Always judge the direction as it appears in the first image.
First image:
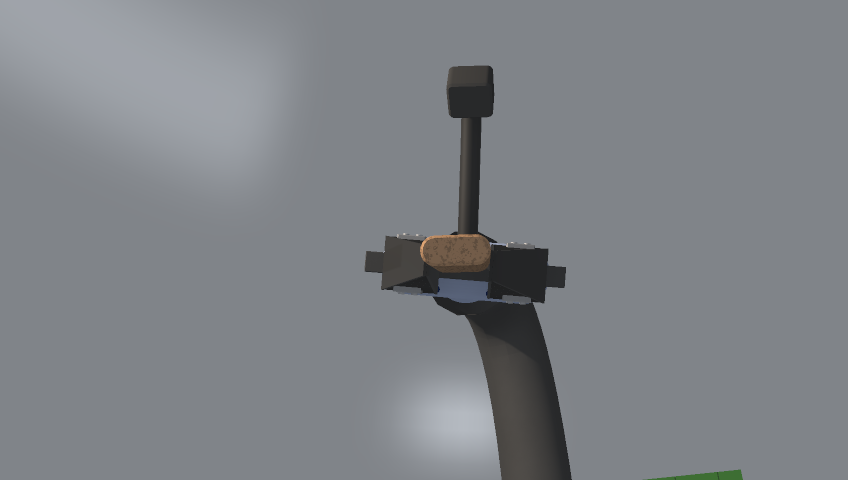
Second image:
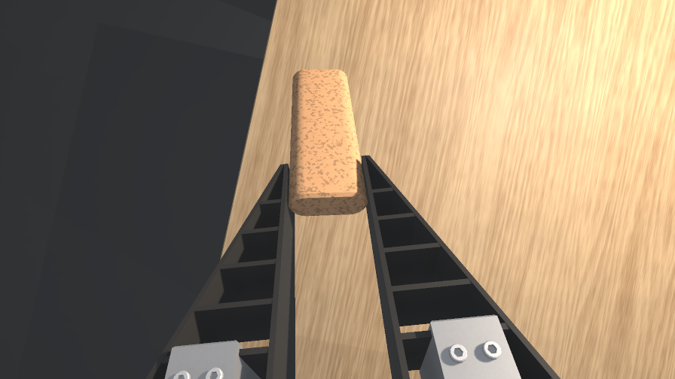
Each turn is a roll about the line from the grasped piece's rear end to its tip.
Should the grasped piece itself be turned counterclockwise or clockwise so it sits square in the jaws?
clockwise
